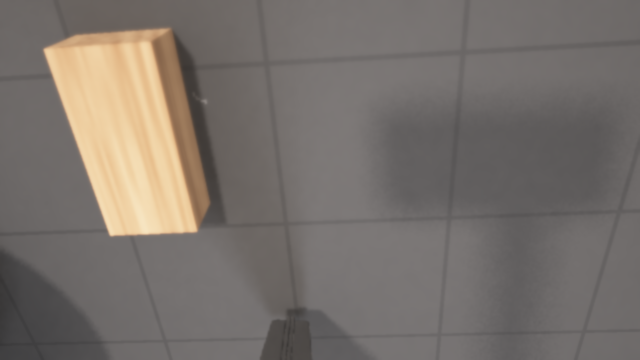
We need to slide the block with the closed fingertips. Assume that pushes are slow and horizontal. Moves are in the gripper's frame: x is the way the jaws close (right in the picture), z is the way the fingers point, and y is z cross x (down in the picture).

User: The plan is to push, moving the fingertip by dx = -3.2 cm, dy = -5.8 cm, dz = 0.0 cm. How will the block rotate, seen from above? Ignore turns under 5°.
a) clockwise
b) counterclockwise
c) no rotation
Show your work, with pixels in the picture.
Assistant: The push goes from (291, 336) to (149, 154).
In the picture, it goes mostly up.
The center of mass is at (139, 137). Projected to the push's height, it's at (136, 140).
The push's line passes through the center of mass.
Pushing up, through the center of mass, slides it with almost no turn.
Answer: c

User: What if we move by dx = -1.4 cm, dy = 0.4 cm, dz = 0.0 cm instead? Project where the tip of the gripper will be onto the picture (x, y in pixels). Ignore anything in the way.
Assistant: (245, 344)
